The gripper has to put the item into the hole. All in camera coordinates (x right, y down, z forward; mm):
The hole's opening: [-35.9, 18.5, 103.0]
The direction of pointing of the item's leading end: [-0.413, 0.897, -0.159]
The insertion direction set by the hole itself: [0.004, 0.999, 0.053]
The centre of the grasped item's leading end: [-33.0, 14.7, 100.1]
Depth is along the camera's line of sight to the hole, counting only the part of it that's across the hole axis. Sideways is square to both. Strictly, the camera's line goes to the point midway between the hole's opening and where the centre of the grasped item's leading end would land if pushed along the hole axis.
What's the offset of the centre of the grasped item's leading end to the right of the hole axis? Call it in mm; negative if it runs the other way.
+1.8
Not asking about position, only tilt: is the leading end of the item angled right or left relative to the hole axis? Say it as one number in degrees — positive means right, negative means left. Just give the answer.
-27
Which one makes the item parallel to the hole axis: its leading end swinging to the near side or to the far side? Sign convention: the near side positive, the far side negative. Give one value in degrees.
-4
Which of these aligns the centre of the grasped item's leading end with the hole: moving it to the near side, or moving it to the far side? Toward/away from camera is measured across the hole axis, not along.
Far side
